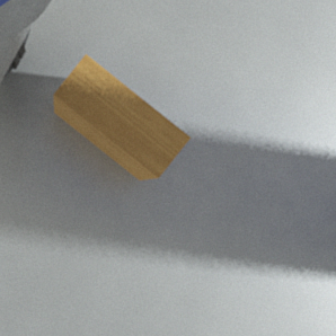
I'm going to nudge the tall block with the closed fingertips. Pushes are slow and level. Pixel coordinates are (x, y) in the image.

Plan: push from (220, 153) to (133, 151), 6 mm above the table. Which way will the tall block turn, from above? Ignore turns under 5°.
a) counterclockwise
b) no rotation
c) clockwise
c
